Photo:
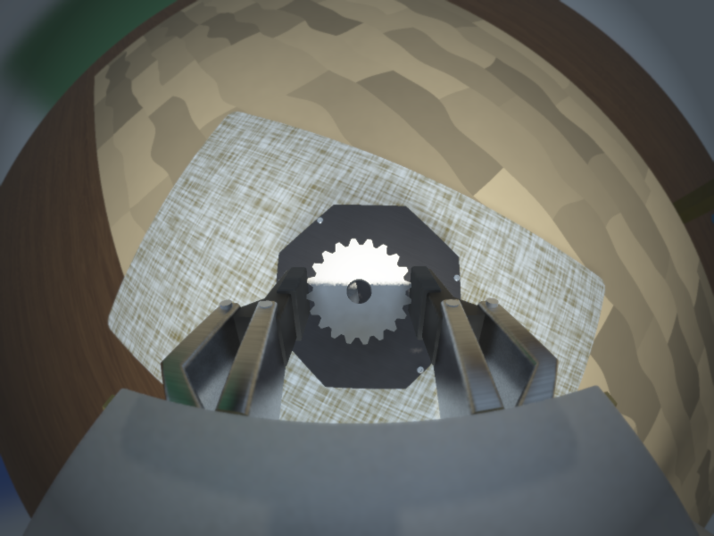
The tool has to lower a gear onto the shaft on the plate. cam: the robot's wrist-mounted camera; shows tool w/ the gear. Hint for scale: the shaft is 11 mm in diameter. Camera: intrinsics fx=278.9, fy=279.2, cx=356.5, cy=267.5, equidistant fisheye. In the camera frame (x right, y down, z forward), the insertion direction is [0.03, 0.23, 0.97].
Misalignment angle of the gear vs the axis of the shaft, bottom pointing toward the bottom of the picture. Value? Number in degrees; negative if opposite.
-5.6
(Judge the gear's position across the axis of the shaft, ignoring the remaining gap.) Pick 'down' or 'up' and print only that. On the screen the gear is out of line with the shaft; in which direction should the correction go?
up
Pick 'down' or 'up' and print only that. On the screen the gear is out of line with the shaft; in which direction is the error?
down
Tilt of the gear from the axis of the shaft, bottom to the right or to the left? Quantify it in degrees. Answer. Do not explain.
1.4° left
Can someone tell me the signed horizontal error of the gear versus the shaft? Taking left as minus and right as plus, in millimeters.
+6.9 mm
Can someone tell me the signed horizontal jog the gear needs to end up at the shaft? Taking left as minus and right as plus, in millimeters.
-6.9 mm
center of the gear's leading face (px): (359, 292)
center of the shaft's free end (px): (345, 286)
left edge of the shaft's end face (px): (334, 286)
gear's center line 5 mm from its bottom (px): (359, 291)
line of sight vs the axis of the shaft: 10.2°
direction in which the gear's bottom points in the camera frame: [0.01, 0.13, 0.99]
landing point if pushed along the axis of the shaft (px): (359, 293)
